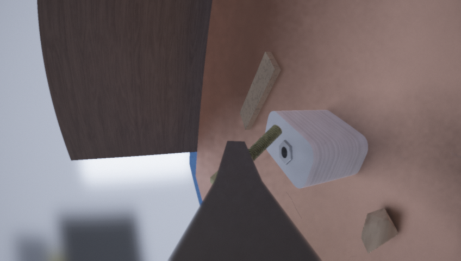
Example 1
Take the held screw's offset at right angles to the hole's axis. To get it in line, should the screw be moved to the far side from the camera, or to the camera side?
To the far side from the camera, 11.4 mm.
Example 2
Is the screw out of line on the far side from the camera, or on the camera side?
On the camera side, 11.4 mm.
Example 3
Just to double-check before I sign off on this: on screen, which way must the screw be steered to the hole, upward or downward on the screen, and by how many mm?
Downward, 12.3 mm
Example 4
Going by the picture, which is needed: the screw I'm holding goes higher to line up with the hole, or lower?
lower
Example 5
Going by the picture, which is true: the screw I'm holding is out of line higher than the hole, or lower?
higher
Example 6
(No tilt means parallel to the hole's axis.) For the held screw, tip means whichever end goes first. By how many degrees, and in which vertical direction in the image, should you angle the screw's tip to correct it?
34.7° down
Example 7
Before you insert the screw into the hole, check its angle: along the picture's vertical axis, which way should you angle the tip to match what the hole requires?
Down
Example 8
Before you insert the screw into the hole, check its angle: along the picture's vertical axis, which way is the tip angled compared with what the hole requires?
Up
